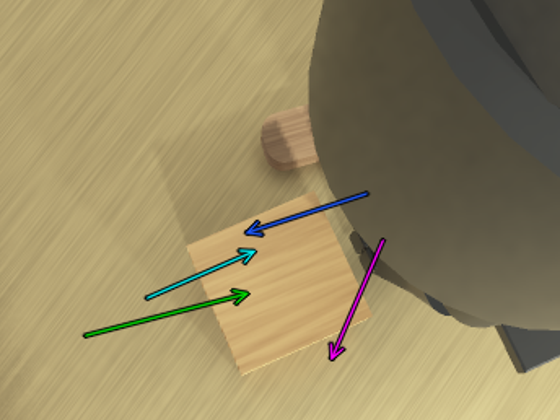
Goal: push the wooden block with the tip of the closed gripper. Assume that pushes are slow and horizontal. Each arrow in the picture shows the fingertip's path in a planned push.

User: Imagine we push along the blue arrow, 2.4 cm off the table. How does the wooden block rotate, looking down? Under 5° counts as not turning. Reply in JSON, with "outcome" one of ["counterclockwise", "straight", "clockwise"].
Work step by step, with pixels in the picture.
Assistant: The push goes from (366, 193) to (247, 232).
In the picture, it goes mostly left.
The center of mass is at (275, 288).
The push's line passes above the center of mass.
Pushing left, above the center of mass, turns it counterclockwise.
Answer: {"outcome": "counterclockwise"}
